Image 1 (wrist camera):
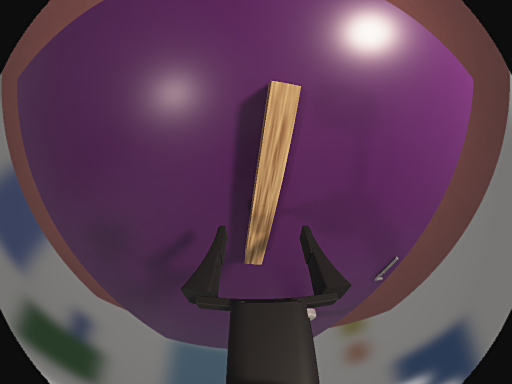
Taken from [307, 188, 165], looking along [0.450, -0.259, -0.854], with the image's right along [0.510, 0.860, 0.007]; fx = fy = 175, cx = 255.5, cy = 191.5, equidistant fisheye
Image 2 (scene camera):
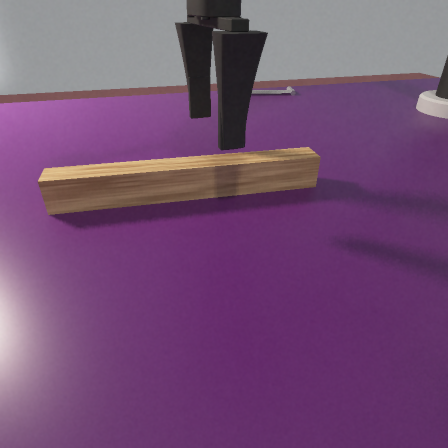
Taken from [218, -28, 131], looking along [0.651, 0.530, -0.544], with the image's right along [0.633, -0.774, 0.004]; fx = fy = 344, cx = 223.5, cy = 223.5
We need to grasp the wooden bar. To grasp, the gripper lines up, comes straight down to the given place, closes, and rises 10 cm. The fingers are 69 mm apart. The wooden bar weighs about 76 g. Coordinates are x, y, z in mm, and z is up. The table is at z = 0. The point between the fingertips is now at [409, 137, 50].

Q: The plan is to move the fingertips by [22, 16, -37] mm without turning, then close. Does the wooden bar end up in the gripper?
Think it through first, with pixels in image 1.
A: Open fingertips: [253, 215] and [313, 215]
Their height above the table: 13 mm
Way in: a finger hits the wooden bar at [251, 218].
Answer: No

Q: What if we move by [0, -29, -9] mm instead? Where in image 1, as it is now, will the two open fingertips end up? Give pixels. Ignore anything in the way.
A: [205, 235] and [272, 236]

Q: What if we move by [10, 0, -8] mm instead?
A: [233, 232] and [302, 231]

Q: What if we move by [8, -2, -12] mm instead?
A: [231, 230] and [299, 229]

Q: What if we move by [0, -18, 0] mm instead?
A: [212, 238] and [283, 239]
